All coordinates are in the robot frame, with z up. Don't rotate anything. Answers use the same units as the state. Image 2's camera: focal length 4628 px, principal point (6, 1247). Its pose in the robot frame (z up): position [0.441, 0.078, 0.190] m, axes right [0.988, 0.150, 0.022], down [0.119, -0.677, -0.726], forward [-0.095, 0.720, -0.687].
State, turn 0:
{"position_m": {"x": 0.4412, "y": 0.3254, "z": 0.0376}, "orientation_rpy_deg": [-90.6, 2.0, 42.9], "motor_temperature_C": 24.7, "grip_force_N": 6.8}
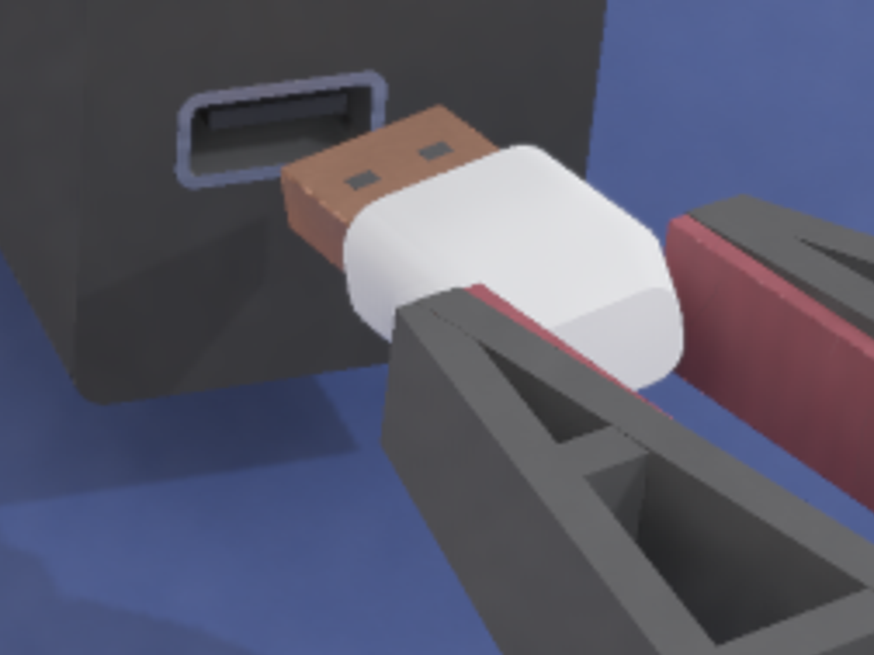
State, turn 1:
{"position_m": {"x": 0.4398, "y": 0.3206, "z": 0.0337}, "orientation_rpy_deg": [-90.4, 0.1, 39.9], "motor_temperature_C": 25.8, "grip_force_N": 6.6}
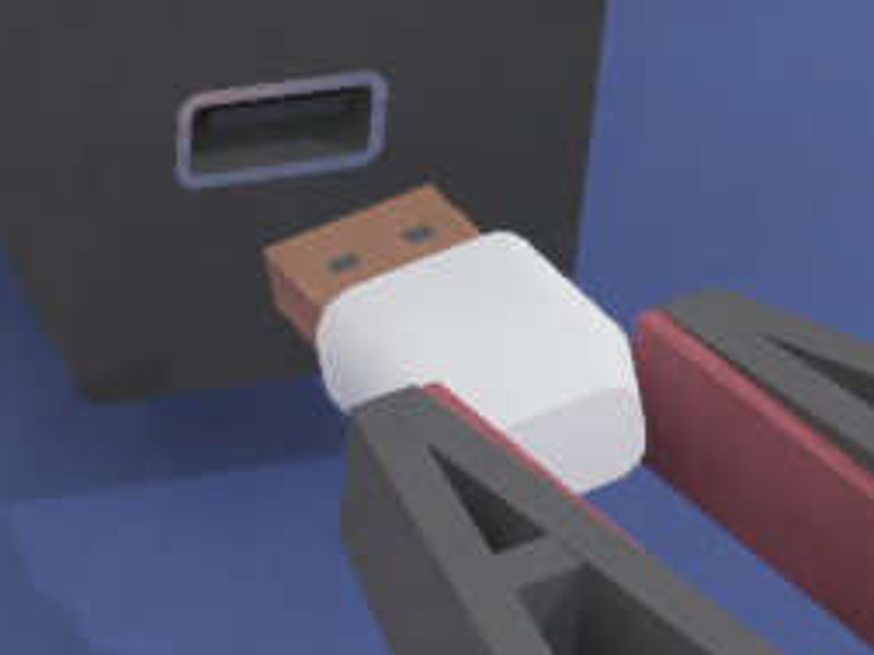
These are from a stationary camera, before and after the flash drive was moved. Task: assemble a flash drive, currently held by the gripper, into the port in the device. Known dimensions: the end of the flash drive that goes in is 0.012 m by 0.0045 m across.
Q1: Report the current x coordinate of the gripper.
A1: 0.4398 m

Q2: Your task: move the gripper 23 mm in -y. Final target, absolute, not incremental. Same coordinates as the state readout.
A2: {"x": 0.4398, "y": 0.2976, "z": 0.0337}

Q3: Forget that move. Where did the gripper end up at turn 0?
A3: {"x": 0.4412, "y": 0.3254, "z": 0.0376}

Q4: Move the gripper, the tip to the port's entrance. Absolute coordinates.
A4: {"x": 0.4339, "y": 0.3303, "z": 0.0360}
